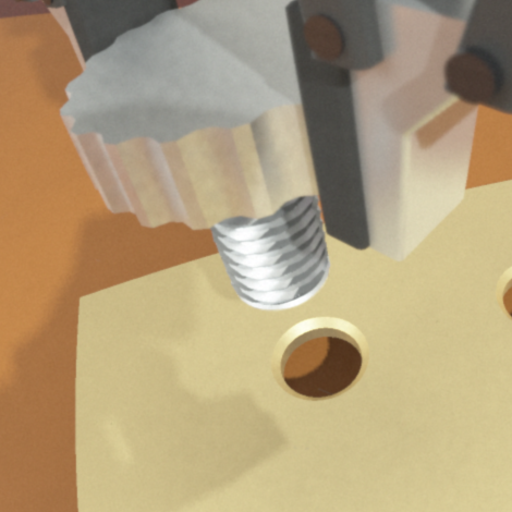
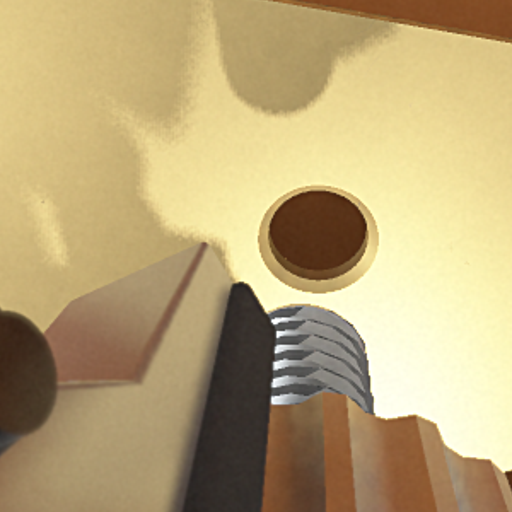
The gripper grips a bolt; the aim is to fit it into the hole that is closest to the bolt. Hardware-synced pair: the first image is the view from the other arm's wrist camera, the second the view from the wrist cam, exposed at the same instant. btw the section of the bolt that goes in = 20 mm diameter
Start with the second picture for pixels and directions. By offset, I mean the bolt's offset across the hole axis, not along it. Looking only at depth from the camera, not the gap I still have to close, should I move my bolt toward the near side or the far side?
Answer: Toward the near side.
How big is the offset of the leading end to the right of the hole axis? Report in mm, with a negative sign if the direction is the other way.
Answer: -3
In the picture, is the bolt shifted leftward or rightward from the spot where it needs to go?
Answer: It's shifted leftward.
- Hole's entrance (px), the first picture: (319, 356)
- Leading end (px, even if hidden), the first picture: (281, 274)
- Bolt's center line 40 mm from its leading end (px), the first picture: (232, 97)
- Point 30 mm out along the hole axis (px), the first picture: (296, 275)
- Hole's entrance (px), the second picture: (318, 240)
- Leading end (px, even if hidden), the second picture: (301, 356)
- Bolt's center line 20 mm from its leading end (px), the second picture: (299, 465)
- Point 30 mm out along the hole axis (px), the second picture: (320, 334)
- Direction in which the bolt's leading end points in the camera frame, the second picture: [0.03, -0.29, 0.96]
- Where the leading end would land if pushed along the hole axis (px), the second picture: (303, 247)
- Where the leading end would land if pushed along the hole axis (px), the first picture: (311, 366)
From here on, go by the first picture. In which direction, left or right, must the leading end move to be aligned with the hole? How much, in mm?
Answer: Right, 3 mm
